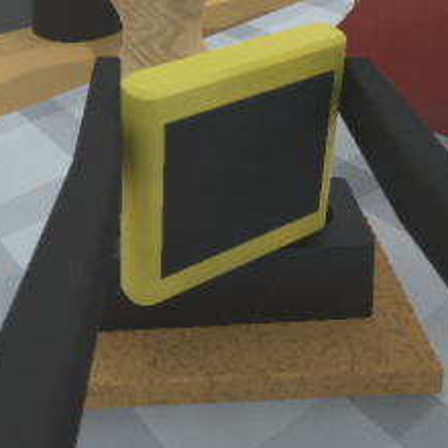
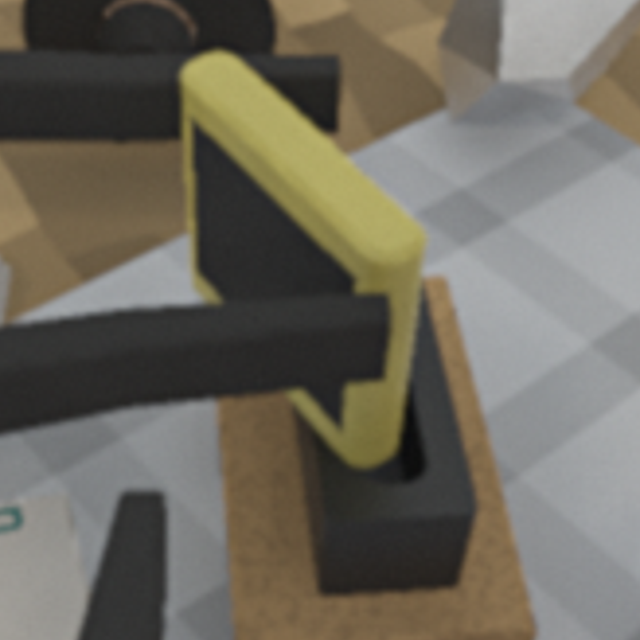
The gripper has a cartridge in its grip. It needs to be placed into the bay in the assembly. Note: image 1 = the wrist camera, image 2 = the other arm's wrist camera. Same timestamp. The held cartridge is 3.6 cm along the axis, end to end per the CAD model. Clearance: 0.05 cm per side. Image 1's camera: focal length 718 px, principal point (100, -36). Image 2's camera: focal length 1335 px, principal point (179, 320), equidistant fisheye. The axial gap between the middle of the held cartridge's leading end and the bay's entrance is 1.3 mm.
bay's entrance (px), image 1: (219, 216)
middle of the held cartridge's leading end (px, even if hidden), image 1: (228, 254)
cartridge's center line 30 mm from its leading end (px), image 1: (238, 92)
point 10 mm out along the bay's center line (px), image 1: (216, 168)
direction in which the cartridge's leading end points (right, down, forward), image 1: [0.01, 0.94, 0.34]
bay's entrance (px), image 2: (374, 364)
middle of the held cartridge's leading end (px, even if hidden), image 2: (288, 361)
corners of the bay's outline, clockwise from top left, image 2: (324, 263), (383, 261), (431, 482), (362, 486)
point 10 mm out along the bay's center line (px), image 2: (380, 307)
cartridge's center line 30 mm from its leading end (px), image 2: (295, 187)
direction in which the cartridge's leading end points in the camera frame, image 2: [0.04, 0.66, 0.75]
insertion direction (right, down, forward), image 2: [0.02, 0.72, 0.69]
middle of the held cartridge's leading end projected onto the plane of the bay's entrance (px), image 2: (288, 369)
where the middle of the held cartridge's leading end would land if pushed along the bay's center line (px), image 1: (228, 260)

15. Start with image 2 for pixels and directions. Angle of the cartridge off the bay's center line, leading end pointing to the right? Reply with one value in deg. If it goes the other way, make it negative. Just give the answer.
0.2

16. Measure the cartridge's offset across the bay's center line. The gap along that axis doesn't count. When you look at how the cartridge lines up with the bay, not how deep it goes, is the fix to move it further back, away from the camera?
Yes

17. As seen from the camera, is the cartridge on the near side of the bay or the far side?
near

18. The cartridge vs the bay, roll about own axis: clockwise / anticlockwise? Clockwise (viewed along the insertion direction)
anticlockwise

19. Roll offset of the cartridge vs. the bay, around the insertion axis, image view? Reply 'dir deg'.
ccw 29.9

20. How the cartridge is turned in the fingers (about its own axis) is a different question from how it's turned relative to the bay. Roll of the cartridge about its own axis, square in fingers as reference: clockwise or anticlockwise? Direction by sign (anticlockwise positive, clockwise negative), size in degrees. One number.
29.9

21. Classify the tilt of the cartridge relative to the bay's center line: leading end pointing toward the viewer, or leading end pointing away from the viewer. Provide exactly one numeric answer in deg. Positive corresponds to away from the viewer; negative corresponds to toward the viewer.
4.9

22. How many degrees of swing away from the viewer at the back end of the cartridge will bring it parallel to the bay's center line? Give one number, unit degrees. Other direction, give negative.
4.9

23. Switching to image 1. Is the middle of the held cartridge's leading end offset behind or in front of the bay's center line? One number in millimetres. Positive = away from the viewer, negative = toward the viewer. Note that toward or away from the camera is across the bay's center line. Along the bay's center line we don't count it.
-11

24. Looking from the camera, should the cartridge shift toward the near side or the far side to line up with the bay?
Far side

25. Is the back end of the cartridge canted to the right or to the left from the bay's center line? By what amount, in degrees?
right, 4.8 degrees

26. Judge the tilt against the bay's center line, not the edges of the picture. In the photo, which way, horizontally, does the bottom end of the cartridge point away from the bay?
Left
